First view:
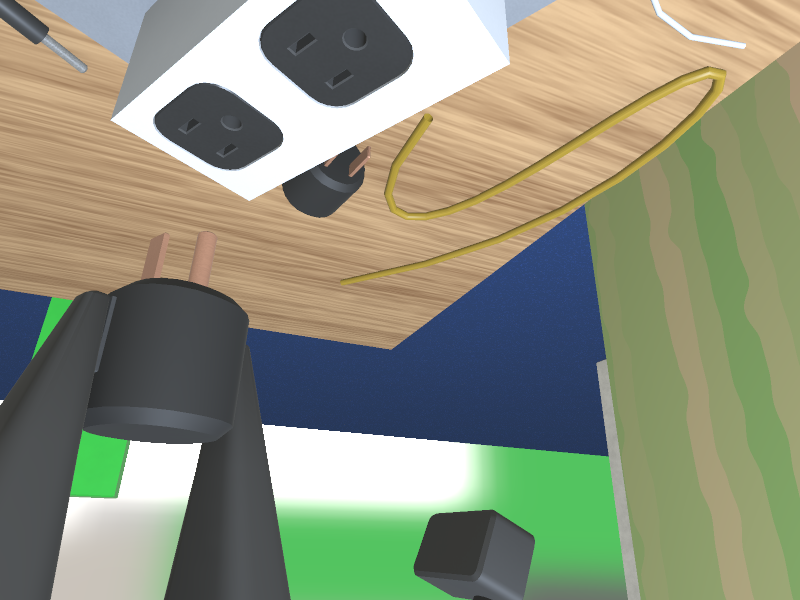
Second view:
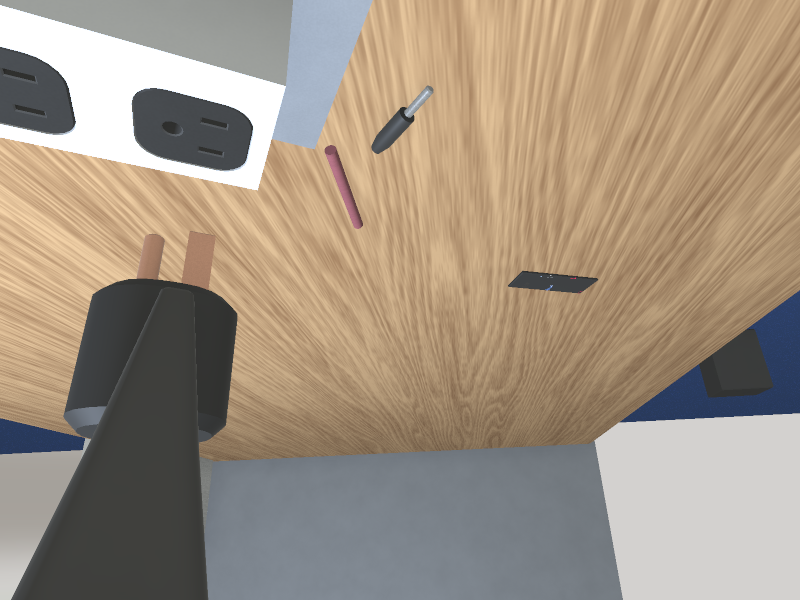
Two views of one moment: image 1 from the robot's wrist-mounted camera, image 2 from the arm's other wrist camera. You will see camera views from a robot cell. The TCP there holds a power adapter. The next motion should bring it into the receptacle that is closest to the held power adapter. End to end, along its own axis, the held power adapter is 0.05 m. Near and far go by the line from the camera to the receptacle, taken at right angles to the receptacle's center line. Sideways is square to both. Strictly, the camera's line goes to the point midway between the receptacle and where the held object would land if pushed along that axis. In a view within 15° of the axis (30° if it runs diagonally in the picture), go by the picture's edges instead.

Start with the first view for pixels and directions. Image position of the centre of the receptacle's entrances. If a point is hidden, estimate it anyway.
[219, 131]
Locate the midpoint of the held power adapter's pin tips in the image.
[194, 241]
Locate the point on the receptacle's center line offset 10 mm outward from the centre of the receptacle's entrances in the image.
[213, 159]
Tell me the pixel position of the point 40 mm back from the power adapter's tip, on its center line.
[162, 391]
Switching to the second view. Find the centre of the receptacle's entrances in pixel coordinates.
[193, 134]
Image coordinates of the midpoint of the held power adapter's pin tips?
[179, 241]
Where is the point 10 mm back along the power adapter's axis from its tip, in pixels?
[173, 275]
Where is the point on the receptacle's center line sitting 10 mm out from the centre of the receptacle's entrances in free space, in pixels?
[189, 161]
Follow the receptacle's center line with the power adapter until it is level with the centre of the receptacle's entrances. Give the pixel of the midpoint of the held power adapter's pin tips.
[197, 134]
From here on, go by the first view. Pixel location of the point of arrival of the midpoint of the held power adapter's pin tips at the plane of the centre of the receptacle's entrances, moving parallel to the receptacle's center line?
[217, 133]
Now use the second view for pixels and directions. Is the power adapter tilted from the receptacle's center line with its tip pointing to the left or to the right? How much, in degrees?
0.0°
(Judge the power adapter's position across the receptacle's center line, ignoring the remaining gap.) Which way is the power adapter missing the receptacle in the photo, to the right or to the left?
It's missing it to the right.
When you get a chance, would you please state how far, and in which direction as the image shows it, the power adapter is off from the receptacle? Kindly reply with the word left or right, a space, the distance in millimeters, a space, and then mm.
right 1.1 mm
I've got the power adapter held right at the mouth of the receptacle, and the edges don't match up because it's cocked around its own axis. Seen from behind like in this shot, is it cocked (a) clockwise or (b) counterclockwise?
a
